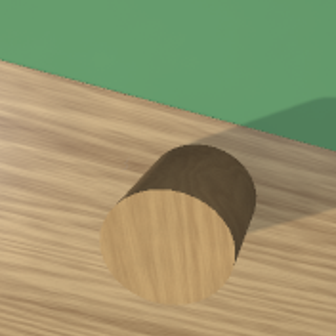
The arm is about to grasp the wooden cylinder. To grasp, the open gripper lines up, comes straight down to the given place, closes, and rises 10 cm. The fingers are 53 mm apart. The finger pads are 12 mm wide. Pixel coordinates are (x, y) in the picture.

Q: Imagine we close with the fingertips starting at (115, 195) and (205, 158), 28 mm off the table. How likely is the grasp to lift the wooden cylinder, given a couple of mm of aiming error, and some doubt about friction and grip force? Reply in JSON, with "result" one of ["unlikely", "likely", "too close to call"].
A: {"result": "too close to call"}
